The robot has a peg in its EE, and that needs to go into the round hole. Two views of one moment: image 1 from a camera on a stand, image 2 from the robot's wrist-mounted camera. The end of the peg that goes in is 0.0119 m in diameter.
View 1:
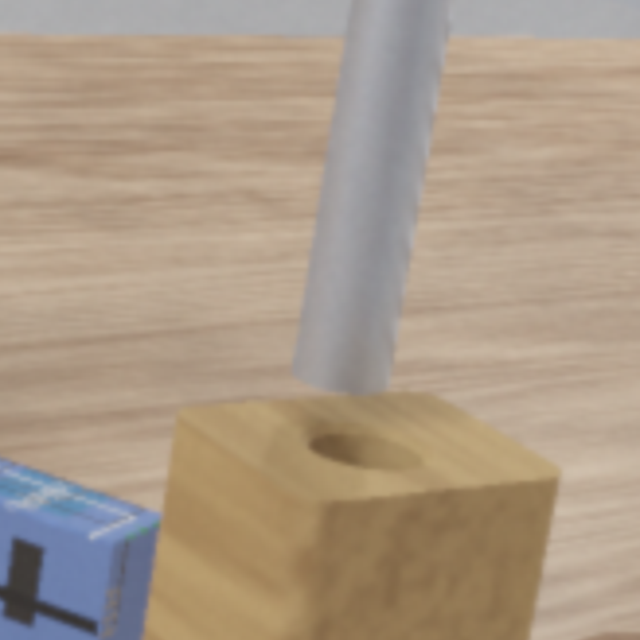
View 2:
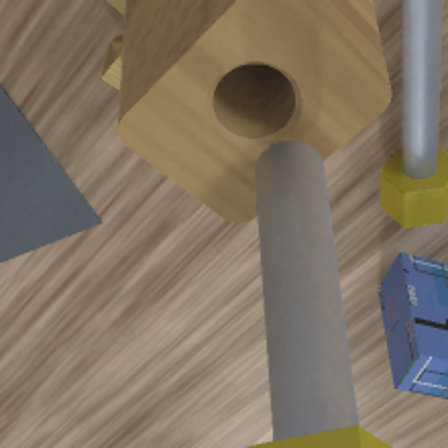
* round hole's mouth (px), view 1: (367, 446)
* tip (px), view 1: (340, 377)
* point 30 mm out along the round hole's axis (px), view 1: (408, 202)
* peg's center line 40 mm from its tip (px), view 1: (393, 56)
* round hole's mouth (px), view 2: (254, 106)
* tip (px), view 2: (289, 170)
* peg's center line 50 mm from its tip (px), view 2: (313, 400)
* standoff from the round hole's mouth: 4.6 mm
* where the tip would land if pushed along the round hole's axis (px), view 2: (287, 153)
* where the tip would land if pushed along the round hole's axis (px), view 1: (334, 413)

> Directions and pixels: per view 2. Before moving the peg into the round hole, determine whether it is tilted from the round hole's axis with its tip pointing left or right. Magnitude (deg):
0°

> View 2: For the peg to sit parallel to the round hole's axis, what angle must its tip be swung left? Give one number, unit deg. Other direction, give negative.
0

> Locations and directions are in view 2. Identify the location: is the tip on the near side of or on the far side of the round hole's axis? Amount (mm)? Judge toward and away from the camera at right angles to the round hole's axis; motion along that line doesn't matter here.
far side, 9.7 mm

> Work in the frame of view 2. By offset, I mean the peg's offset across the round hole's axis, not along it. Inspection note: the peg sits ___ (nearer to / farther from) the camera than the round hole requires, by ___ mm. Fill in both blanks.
Farther from, 9.7 mm
